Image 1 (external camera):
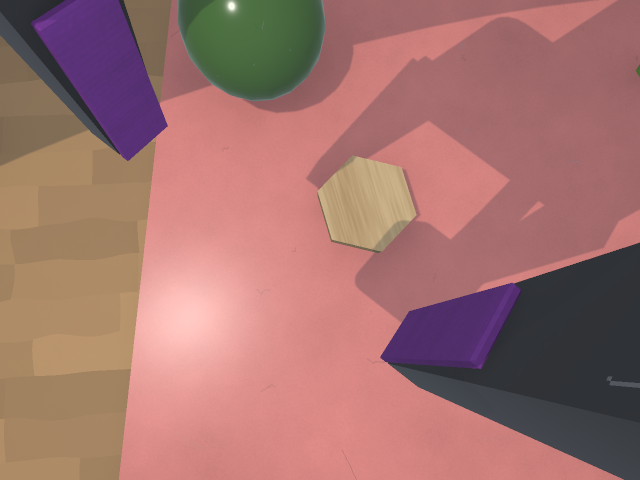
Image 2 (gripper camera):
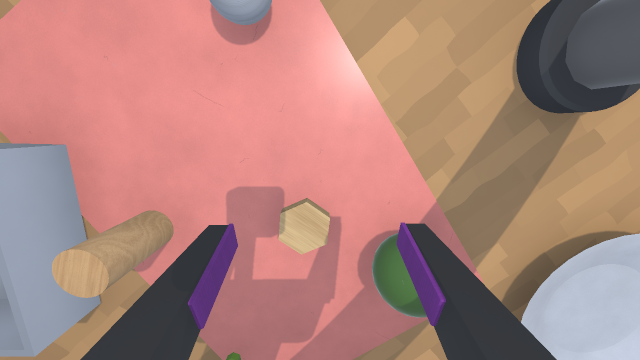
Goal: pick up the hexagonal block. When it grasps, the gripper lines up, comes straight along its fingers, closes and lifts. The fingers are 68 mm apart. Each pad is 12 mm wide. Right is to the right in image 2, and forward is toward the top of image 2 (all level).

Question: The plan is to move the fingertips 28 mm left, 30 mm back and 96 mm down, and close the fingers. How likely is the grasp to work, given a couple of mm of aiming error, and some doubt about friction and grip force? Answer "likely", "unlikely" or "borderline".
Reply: unlikely
